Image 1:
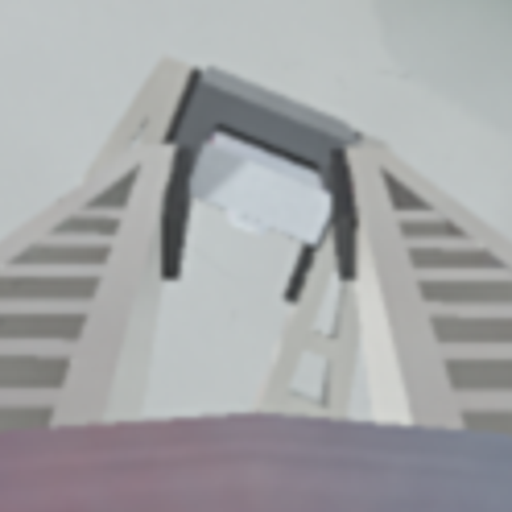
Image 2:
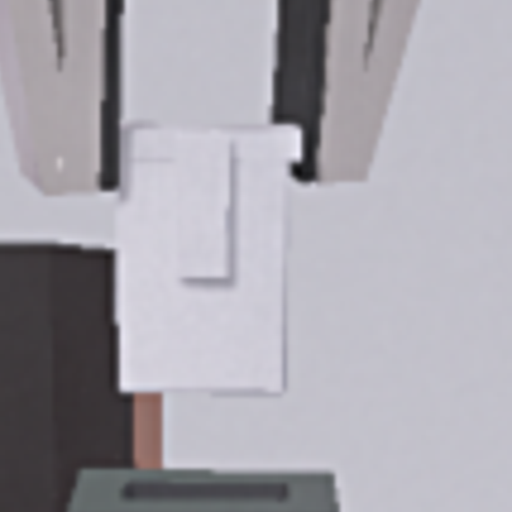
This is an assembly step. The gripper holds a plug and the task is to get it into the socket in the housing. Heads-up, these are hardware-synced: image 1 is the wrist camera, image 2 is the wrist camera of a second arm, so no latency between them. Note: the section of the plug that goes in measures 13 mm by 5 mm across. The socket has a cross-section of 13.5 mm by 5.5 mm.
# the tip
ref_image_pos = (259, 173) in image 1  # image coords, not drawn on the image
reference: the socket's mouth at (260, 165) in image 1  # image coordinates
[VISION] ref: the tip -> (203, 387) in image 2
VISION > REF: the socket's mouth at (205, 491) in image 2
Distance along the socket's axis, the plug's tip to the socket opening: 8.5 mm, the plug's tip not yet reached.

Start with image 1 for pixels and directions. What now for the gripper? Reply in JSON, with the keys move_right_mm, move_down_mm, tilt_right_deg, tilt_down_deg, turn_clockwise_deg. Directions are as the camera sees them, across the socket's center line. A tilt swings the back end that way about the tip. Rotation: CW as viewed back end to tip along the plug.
{"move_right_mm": 0.2, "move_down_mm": 0.0, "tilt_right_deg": 0, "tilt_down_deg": 0, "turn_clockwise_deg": 0}
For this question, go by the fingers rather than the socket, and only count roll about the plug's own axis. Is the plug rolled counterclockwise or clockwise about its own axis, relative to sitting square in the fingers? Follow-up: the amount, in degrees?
22 deg clockwise
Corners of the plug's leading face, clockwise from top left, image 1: (215, 131), (320, 174), (303, 214), (198, 171)
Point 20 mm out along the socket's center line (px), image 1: (261, 185)
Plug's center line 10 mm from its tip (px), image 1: (259, 183)
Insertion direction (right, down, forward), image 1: [-0.03, -0.12, 0.99]
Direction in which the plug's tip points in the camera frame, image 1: [-0.03, -0.11, 0.99]
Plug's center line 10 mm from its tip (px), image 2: (203, 258)
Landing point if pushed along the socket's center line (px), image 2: (203, 491)
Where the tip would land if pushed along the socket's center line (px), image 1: (259, 164)
